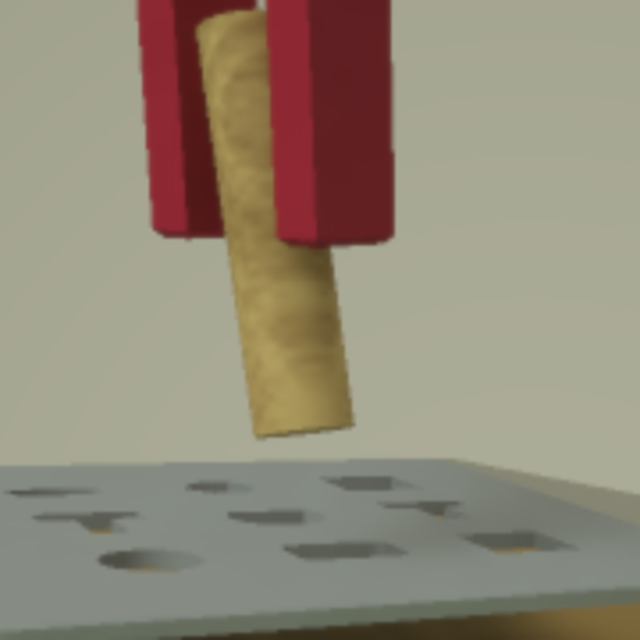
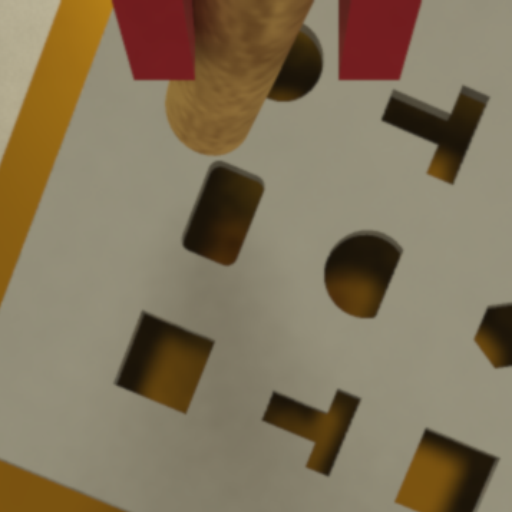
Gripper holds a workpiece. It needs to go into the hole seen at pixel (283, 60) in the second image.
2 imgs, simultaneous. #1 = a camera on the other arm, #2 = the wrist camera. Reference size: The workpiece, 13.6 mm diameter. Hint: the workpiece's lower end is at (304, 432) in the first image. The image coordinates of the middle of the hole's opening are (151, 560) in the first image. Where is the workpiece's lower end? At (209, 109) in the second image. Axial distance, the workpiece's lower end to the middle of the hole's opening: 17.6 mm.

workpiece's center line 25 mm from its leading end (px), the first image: (278, 243)
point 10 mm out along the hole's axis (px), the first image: (150, 486)
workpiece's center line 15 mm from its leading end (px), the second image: (227, 58)
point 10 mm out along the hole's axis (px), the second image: (284, 25)
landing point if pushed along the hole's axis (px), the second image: (216, 158)
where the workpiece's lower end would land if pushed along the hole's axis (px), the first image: (302, 559)
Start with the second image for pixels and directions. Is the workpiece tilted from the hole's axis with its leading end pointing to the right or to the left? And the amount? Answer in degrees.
14 deg left
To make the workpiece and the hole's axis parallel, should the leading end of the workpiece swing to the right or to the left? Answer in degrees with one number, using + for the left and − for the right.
-14
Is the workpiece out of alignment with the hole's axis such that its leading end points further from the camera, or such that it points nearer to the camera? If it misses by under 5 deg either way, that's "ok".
ok
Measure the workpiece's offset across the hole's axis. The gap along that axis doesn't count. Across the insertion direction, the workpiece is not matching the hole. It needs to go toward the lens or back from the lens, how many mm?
Back from the lens, 16.0 mm.
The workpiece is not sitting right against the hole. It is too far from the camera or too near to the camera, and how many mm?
Too near to the camera, by 16.0 mm.
